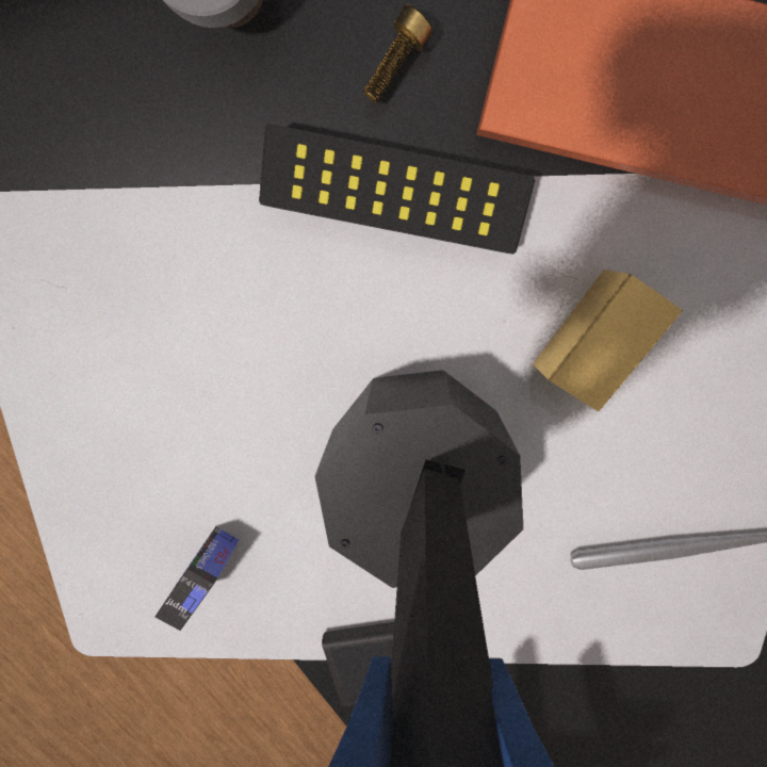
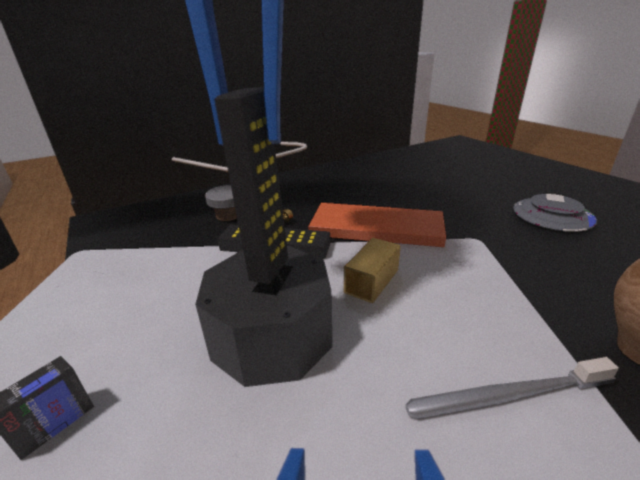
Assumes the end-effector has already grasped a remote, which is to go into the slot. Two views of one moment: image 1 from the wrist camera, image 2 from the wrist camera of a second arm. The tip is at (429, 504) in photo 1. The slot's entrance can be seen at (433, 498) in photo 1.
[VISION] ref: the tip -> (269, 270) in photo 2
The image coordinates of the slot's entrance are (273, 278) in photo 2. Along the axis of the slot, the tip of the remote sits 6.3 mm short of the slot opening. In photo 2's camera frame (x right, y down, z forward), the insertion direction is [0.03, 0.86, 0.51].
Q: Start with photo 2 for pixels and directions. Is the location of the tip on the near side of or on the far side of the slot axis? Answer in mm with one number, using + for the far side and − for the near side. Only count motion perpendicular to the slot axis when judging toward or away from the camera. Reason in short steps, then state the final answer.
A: Photo 2: tip at (269, 270), slot at (273, 278)
Photo 1: tip at (429, 504), slot at (433, 498)
Let g be the gap along the axis, d the offset away from photo 2's camera, and s the offset to the right in photo 2
s ≈ -2.1 mm
In photo 2 it looks 5.8 mm out along the axis: 0.81 g + 0.59 d = 5.8
In photo 1 it looks 2.3 mm out along the axis: 0.52 g - 0.85 d - 0.06 s = 2.3
Solving: g = 6.2 mm, d = 1.3 mm
So: +1.3

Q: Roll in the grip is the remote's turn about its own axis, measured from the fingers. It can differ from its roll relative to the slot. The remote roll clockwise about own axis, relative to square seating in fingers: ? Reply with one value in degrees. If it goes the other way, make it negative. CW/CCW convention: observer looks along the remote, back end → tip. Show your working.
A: Across its tip, its midline runs from (261, 269) to (278, 271)
Square in the fingers, that would run from (260, 271) to (278, 269)
So it's rolled about 21° clockwise
So: +21

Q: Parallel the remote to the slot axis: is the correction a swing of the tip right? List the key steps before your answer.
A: Tip at (269, 270)
50 mm back along its center line: (259, 205)
If it were straight, that would be at (262, 206)
The difference has a component of 2.2 px left
At about 1.59 px/mm, that's 2.2 / 1.59 = 1.4 mm
Its back end leans asin(1.4 / 50) = 2° that way, so its tip points right
So: no

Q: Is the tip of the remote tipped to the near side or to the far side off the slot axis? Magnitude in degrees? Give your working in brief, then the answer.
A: Tip at (269, 270)
50 mm back along its center line: (259, 205)
If it were straight, that would be at (262, 206)
The difference has a component of 0.9 px to the far side
At about 0.65 px/mm, that's 0.9 / 0.65 = 1.4 mm
Its back end leans asin(1.4 / 50) = 2° that way, so its tip points to the near side
So: 2 degrees to the near side

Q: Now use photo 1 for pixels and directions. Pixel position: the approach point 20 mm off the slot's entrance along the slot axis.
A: (436, 525)

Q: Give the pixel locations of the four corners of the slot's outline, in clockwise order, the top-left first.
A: (425, 459), (465, 469), (441, 535), (403, 526)

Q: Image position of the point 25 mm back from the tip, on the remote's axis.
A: (430, 539)

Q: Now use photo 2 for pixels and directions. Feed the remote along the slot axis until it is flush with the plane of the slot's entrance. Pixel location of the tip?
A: (270, 277)

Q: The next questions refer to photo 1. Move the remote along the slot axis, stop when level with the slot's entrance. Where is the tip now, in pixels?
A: (428, 496)

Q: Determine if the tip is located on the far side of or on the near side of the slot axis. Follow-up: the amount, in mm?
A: 1.1 mm to the near side
